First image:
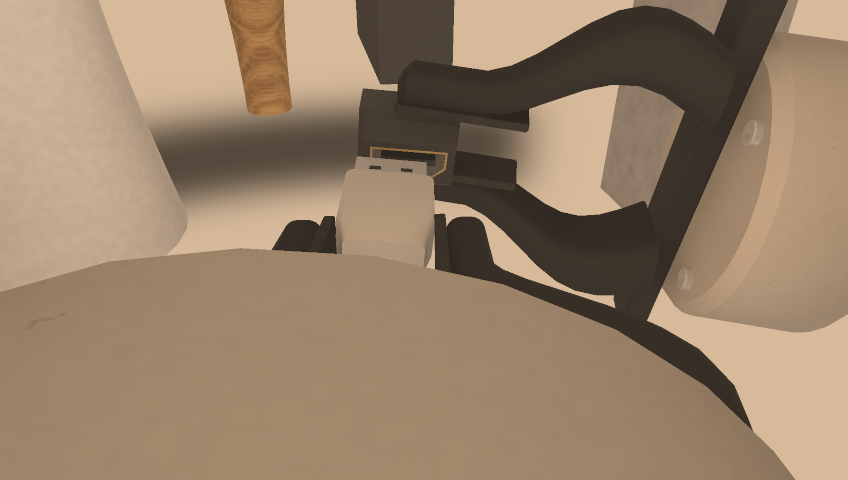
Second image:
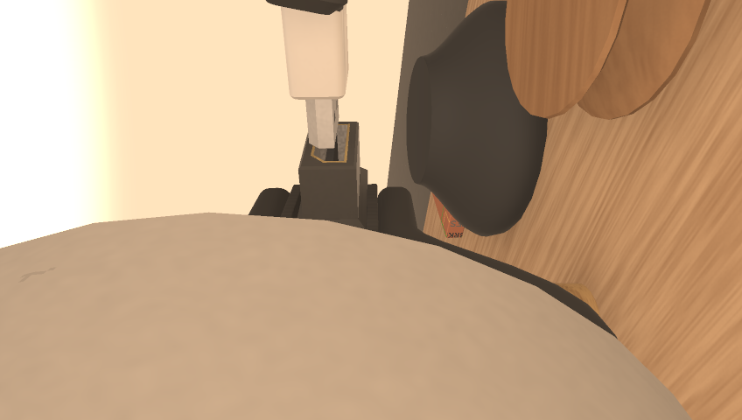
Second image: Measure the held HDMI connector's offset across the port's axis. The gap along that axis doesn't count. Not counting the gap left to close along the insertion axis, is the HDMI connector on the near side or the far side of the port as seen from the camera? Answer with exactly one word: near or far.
far
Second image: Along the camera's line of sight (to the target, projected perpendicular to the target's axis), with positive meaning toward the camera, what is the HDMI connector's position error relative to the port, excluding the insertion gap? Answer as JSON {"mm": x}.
{"mm": -3.5}
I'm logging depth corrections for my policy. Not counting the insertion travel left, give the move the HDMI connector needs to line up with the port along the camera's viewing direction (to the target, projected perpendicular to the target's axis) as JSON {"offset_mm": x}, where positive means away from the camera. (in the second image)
{"offset_mm": -3.5}
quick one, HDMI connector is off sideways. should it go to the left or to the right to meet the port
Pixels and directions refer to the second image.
to the right
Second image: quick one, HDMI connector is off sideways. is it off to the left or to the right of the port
to the left
